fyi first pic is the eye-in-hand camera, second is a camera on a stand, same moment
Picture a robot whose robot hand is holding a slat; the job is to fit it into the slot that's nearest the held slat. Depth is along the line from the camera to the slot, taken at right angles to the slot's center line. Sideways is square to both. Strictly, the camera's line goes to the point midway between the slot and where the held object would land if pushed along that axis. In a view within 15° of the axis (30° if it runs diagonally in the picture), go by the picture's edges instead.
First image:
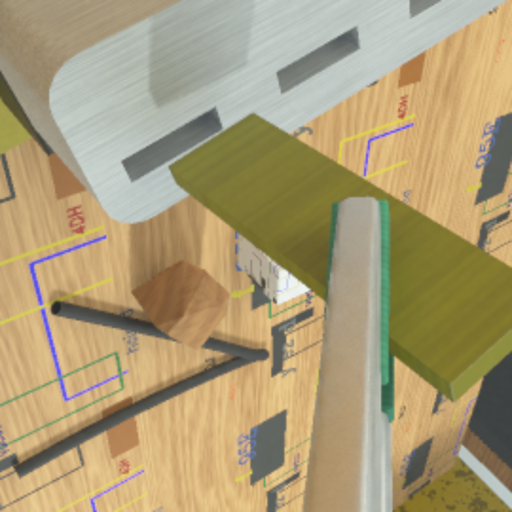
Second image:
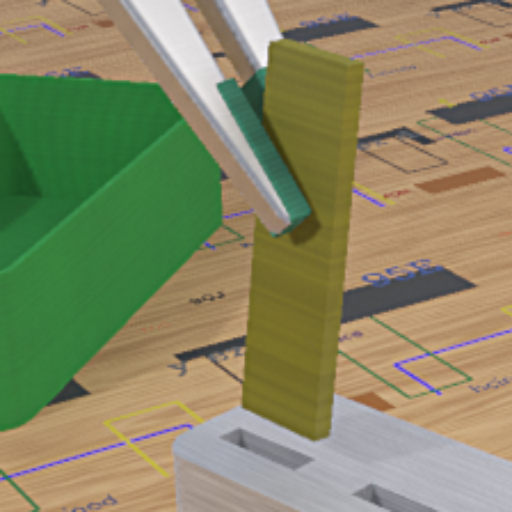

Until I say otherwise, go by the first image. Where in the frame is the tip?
(214, 147)

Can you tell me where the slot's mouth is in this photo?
(174, 144)

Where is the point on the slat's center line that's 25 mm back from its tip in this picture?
(275, 189)

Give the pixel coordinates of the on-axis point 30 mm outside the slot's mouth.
(242, 210)

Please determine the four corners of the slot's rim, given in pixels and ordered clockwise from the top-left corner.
(120, 161), (215, 106), (223, 129), (131, 182)

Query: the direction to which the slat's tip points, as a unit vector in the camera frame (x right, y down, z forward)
[-0.65, -0.46, 0.61]

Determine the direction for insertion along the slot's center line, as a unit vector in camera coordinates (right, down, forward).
[-0.63, -0.57, 0.53]

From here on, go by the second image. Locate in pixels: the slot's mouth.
(266, 448)

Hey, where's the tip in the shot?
(284, 422)

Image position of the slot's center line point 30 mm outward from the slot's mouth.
(260, 334)

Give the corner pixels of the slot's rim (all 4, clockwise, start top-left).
(218, 437), (239, 427), (315, 459), (294, 470)

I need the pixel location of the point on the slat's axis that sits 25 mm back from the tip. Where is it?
(293, 324)

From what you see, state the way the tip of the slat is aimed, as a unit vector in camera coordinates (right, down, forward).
[-0.07, 0.93, 0.36]

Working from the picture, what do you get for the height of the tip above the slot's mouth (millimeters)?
8.8

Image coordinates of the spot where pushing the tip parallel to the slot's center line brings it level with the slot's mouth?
(286, 455)

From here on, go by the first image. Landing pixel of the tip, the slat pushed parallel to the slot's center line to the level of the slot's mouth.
(195, 129)

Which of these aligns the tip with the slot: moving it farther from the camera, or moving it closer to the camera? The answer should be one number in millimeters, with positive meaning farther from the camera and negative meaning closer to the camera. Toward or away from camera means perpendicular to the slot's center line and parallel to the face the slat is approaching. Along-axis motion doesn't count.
-1.7

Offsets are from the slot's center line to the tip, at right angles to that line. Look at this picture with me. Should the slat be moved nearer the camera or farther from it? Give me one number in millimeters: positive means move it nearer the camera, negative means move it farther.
+1.7 mm

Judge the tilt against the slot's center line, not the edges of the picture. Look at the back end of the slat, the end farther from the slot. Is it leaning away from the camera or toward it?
Toward it

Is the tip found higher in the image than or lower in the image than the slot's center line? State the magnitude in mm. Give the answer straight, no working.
6.1 mm higher

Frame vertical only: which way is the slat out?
Toward the top

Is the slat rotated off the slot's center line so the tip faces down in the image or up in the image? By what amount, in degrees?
5 deg down

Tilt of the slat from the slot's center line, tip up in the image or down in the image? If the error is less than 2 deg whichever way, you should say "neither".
down

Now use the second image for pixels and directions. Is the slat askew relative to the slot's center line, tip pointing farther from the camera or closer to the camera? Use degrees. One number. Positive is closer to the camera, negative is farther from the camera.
+3

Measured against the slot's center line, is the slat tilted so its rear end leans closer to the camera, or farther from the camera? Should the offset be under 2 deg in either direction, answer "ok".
farther
